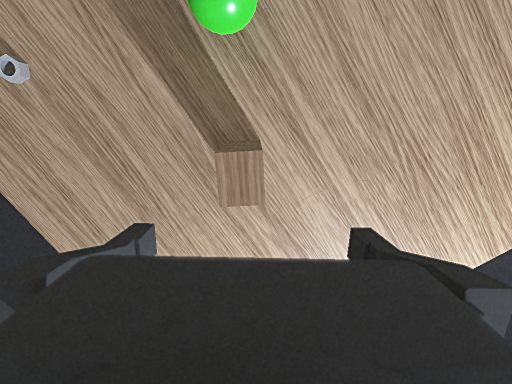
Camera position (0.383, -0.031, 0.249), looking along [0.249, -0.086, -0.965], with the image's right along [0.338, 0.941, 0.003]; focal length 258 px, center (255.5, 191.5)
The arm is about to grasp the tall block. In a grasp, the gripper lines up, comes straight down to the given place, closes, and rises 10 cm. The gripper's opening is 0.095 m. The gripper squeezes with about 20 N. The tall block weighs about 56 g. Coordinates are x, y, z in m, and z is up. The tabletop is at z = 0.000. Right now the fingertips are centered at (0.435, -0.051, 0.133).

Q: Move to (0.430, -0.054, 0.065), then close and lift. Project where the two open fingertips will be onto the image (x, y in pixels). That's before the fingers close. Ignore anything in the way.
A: (182, 193) and (310, 196)

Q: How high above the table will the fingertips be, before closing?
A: 0.065 m

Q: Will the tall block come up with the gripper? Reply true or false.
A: true

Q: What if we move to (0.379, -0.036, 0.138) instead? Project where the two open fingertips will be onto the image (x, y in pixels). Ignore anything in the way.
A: (125, 115) and (354, 121)

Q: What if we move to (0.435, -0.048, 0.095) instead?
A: (182, 210) and (331, 213)

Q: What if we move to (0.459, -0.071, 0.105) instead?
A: (160, 262) and (312, 265)

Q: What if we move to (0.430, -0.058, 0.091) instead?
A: (167, 206) and (313, 209)
